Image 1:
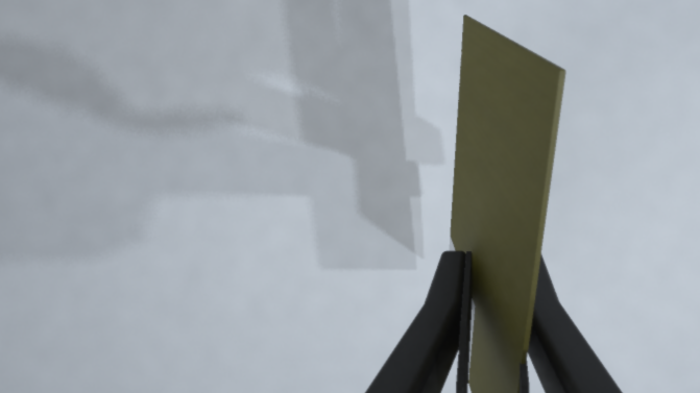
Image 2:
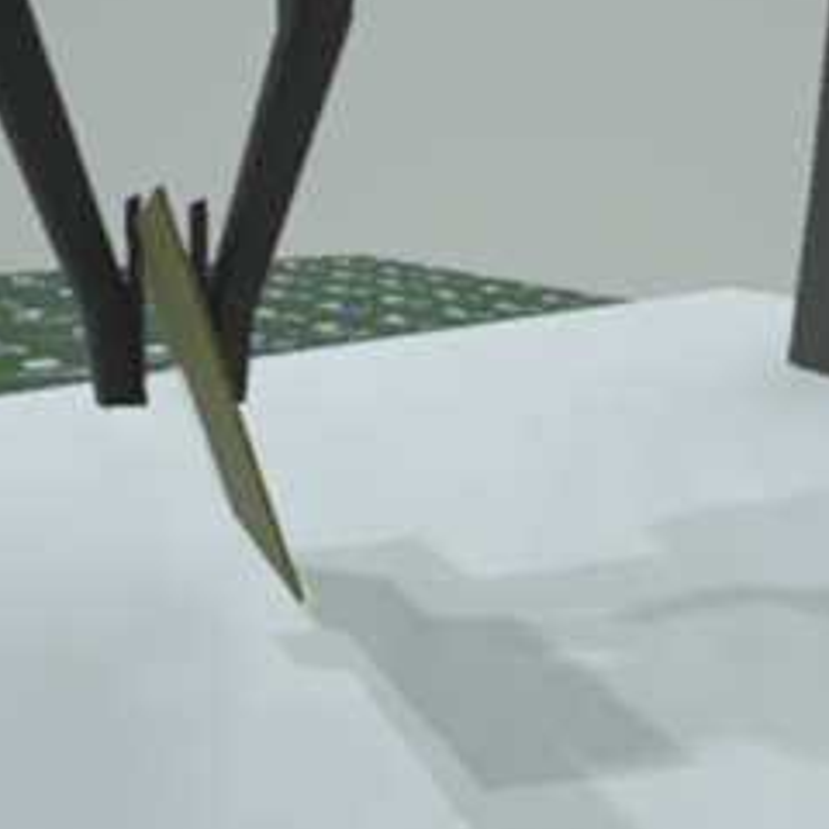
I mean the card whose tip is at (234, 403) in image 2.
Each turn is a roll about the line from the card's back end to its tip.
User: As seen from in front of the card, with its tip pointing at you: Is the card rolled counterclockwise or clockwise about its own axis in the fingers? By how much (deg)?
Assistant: Counterclockwise, 17°
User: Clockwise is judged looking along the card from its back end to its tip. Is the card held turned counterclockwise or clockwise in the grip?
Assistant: Clockwise
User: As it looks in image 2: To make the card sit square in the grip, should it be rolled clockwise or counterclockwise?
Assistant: Clockwise
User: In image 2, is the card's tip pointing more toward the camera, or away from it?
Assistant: Toward
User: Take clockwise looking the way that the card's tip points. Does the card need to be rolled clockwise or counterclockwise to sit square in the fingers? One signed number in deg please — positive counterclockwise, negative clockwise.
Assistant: +17
